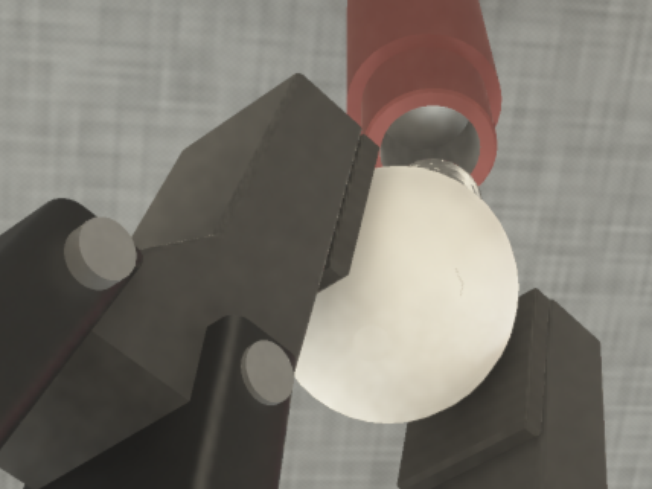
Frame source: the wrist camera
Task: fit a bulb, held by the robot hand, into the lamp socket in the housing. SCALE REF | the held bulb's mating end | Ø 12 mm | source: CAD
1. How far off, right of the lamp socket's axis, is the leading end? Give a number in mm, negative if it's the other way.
-0.3
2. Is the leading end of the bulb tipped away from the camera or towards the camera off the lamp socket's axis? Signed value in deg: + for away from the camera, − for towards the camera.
14
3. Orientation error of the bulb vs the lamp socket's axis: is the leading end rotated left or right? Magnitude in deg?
10° right
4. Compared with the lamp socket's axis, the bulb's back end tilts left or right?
left
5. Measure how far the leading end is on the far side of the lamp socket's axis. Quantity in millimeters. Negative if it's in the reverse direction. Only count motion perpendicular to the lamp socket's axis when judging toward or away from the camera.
0.1
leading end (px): (434, 204)
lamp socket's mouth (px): (430, 150)
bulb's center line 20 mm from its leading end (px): (406, 266)
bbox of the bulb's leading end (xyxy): [387, 158, 481, 250]
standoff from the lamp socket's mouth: 12.9 mm
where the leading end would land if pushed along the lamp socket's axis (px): (428, 151)
